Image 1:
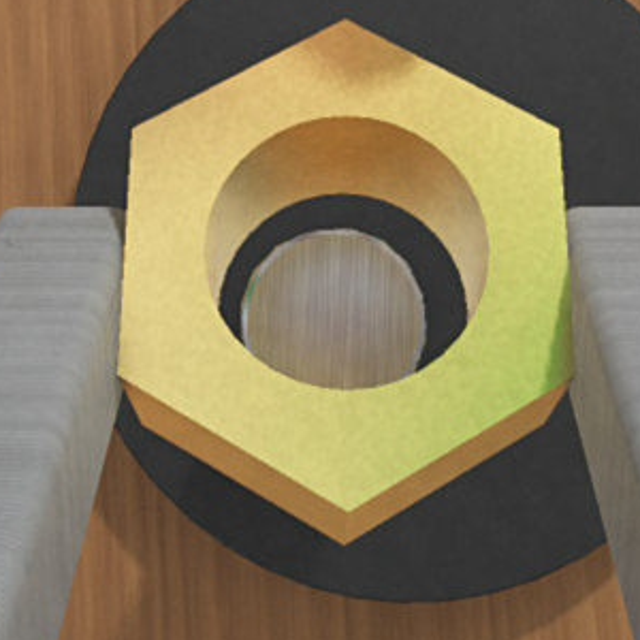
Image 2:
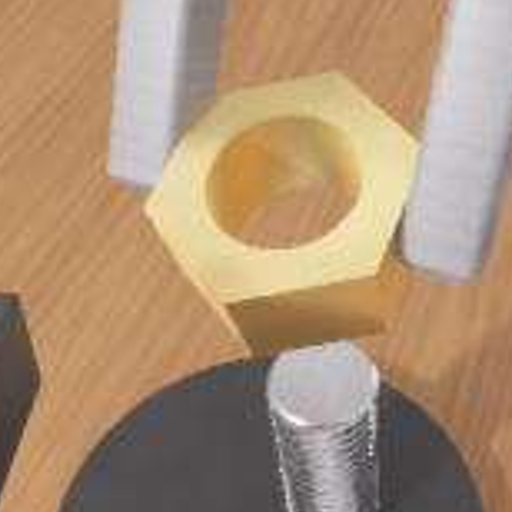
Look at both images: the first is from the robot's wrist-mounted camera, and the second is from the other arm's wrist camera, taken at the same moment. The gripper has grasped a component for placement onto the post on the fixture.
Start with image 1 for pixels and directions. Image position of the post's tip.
(333, 321)
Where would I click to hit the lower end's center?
(342, 311)
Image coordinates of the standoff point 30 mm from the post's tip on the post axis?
(333, 313)
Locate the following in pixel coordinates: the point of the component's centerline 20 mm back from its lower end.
(346, 248)
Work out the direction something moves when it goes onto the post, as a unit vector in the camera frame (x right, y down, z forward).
[-0.01, 0.21, 0.98]
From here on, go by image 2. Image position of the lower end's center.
(306, 246)
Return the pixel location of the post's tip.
(322, 378)
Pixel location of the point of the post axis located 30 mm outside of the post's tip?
(314, 286)
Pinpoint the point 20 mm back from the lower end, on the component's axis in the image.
(284, 181)
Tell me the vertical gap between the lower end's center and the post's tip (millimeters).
40 mm
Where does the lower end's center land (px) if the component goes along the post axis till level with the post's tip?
(318, 376)
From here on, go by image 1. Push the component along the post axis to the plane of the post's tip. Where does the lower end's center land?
(341, 322)
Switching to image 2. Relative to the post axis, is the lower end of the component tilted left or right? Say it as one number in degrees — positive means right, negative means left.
7.0
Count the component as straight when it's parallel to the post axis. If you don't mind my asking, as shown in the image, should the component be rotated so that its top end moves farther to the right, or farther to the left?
Its top end should move 7.0° farther to the right.
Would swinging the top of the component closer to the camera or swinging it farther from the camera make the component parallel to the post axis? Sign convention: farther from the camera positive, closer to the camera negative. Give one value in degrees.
11.8
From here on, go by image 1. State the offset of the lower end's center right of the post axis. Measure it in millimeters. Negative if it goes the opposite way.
1
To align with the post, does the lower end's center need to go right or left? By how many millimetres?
left, 1 mm
